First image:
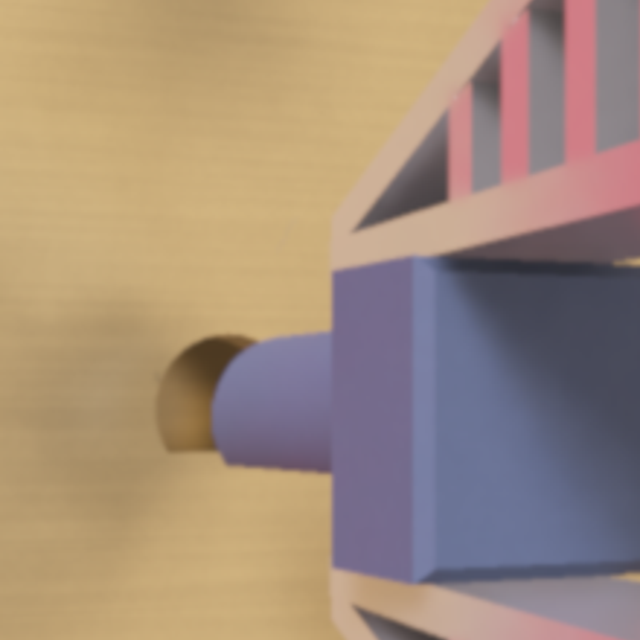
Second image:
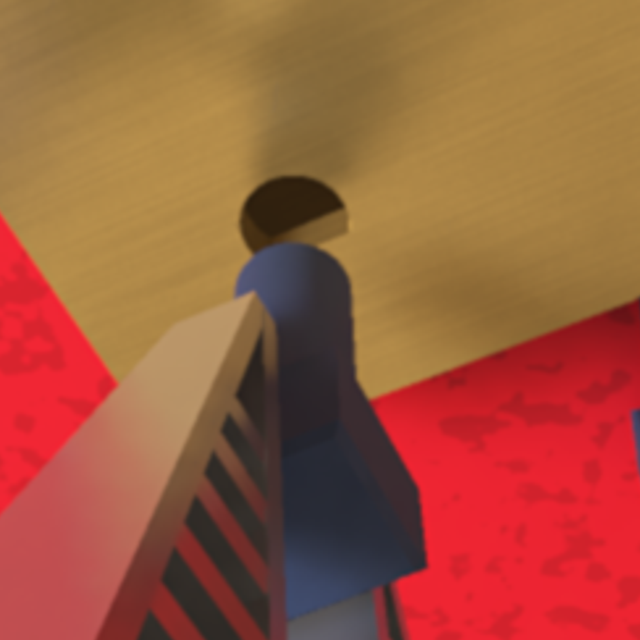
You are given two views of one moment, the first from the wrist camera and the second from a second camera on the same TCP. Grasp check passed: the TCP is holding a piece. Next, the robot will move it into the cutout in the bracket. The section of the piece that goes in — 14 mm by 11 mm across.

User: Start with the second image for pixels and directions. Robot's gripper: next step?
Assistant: Shift the piece 0.6 mm left. Then push it straight in.
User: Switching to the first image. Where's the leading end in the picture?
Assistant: (289, 418)
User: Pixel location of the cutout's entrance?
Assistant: (229, 409)
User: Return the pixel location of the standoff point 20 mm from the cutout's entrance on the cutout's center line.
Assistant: (303, 410)
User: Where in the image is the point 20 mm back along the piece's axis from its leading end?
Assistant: (390, 418)
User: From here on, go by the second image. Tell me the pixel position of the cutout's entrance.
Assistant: (294, 224)
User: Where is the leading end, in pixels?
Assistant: (293, 294)
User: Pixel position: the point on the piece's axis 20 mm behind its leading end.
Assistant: (292, 389)
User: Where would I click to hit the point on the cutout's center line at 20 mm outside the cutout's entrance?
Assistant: (287, 307)
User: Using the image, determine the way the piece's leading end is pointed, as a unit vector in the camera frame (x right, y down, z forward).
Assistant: [-0.03, -0.53, 0.85]
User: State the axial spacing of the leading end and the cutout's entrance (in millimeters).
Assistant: 16.1
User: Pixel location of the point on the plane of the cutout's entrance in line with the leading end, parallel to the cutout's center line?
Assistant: (298, 228)
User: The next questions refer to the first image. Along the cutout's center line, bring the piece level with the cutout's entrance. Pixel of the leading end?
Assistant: (231, 417)
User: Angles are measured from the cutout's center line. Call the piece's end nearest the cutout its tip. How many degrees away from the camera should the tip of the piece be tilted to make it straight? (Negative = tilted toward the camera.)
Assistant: 2°
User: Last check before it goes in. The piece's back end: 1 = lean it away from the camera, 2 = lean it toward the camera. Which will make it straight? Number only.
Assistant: 2
